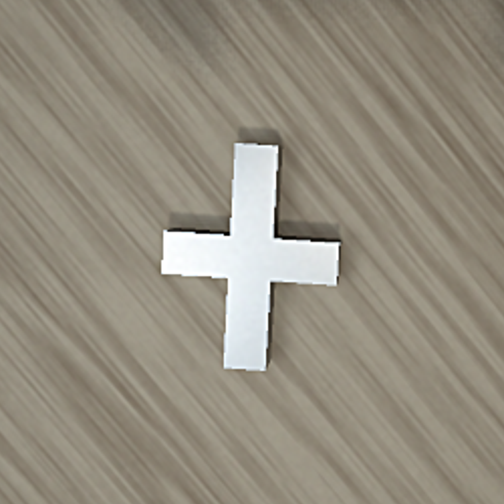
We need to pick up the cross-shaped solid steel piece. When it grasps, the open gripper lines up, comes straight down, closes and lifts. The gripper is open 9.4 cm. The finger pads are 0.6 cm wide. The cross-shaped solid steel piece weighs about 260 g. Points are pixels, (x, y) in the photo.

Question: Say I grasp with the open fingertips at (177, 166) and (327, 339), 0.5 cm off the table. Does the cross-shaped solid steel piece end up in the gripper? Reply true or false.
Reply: true
